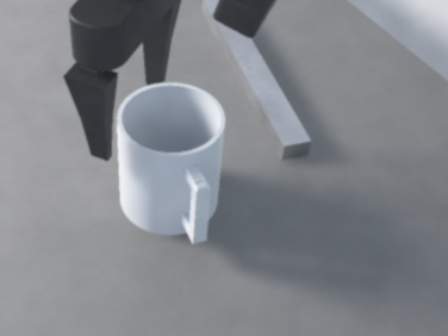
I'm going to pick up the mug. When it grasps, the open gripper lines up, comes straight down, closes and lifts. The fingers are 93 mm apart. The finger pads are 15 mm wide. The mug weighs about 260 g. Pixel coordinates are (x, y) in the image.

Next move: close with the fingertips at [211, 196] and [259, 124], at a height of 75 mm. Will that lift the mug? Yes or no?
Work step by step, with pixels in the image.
Way in: a finger hits the mug at [207, 186].
Answer: No
